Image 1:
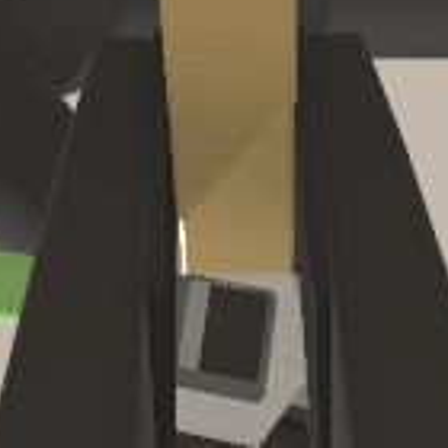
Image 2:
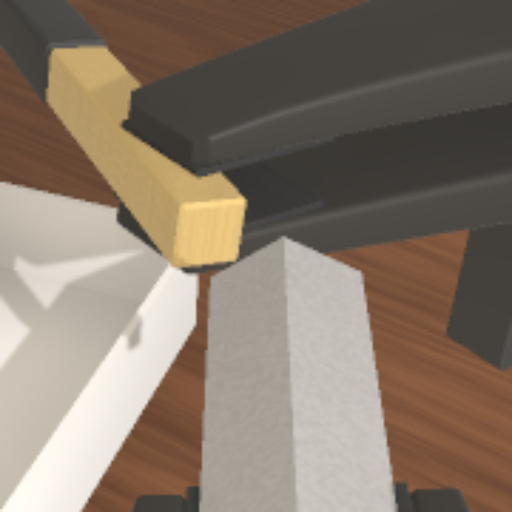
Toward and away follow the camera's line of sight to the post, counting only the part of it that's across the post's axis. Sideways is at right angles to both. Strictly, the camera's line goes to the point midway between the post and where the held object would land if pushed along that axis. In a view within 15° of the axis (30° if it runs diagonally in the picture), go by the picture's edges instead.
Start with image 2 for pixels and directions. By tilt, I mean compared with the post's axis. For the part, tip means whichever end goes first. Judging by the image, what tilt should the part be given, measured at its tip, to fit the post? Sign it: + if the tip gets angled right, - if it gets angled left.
-19°
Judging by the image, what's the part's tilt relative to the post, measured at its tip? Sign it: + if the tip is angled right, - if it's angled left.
19°
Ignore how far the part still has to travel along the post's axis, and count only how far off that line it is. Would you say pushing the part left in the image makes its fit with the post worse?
No
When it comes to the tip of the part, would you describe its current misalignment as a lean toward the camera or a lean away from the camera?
Away
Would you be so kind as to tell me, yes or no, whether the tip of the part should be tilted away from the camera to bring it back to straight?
No
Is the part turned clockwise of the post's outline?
No.
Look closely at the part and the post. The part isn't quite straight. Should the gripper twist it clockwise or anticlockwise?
clockwise
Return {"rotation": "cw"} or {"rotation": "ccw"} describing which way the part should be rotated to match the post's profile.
{"rotation": "cw"}
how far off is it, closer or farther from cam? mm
closer, 1 mm
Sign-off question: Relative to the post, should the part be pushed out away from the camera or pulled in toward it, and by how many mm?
Out away from the camera, 1 mm
